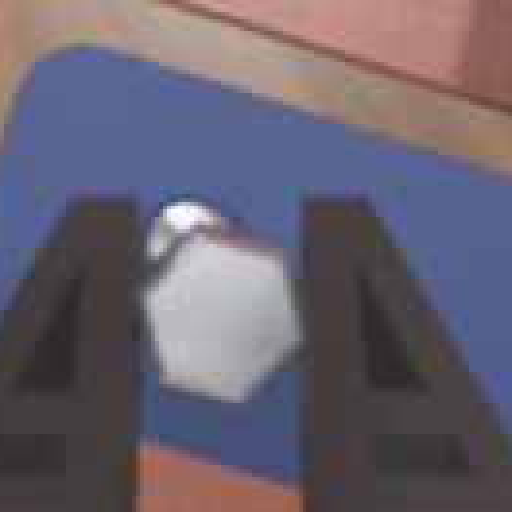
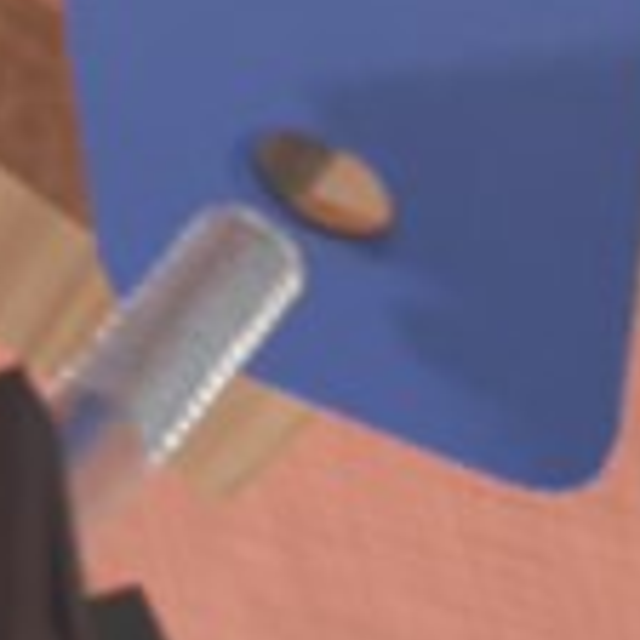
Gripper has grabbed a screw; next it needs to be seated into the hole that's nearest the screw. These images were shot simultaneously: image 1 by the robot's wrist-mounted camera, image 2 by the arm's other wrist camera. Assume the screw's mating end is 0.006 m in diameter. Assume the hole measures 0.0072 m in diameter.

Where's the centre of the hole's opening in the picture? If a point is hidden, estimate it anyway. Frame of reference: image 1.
(191, 249)
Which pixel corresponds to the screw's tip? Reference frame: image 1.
(190, 243)
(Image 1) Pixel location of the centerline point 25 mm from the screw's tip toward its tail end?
(219, 309)
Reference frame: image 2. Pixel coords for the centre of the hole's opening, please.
(311, 197)
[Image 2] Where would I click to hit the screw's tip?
(251, 249)
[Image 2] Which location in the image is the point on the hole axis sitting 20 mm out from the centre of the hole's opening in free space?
(96, 509)
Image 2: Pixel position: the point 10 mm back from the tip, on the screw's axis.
(135, 388)
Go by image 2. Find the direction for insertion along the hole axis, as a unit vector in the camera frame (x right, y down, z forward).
[0.54, -0.69, 0.49]
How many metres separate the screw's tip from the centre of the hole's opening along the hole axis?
0.004 m
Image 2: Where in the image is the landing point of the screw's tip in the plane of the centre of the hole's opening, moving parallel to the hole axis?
(289, 194)
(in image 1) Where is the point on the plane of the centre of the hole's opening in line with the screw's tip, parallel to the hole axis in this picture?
(191, 234)
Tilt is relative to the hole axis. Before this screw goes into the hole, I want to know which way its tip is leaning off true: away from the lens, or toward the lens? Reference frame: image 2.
Away from the lens
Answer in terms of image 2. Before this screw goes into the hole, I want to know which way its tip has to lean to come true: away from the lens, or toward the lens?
Toward the lens
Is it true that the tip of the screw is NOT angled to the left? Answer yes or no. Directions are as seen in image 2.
yes
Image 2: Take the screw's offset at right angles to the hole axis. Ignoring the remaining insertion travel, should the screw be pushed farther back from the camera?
No.
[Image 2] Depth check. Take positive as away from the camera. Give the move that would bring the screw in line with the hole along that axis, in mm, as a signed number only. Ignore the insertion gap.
-1
